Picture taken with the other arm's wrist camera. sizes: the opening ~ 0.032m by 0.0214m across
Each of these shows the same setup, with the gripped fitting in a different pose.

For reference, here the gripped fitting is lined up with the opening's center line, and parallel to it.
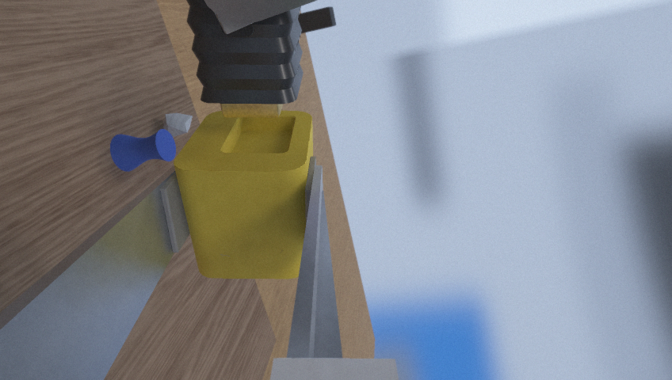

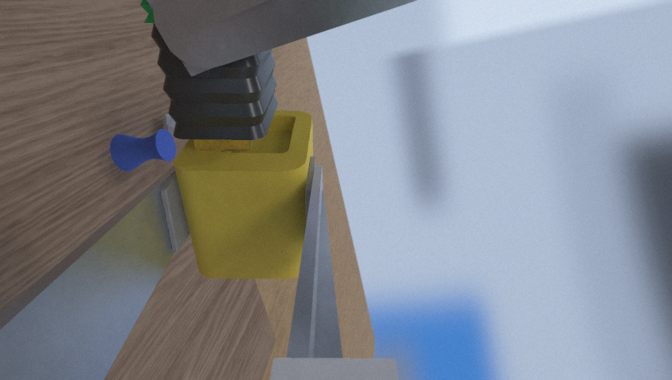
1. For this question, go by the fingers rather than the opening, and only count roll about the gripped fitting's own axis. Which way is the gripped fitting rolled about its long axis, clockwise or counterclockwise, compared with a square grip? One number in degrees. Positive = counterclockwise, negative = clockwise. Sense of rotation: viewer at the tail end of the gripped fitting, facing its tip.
3
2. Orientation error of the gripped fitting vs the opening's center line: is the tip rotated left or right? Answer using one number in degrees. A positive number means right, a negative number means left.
0
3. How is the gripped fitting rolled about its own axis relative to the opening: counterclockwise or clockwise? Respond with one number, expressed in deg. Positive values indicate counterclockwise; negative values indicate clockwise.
0
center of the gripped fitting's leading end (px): (232,133)

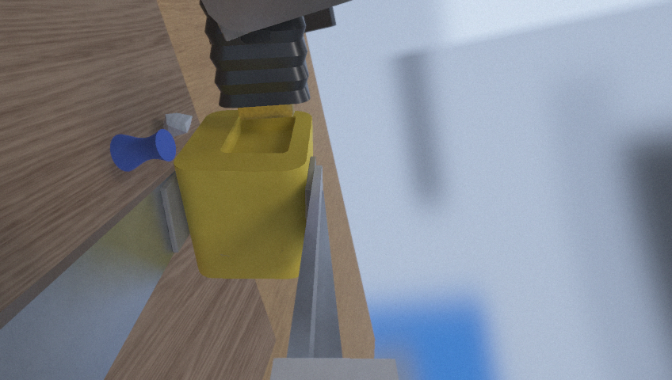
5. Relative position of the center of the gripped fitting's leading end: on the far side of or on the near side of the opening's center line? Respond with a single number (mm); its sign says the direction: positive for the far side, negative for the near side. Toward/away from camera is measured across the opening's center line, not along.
5.8
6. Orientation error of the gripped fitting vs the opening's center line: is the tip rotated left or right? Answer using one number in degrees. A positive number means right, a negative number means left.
2
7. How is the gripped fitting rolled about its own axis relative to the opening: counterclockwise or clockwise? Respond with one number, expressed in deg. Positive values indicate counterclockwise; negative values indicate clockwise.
7
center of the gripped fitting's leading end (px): (267,103)

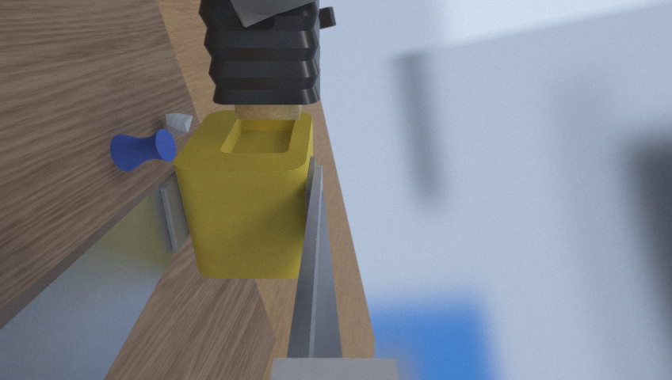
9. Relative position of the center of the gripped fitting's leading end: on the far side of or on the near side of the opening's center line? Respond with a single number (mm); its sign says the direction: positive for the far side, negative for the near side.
-12.7
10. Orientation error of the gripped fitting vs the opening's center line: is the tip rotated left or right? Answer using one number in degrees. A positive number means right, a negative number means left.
0
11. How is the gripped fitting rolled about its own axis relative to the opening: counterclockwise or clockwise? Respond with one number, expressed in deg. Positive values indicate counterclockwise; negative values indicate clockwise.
2
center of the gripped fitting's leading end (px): (273,102)
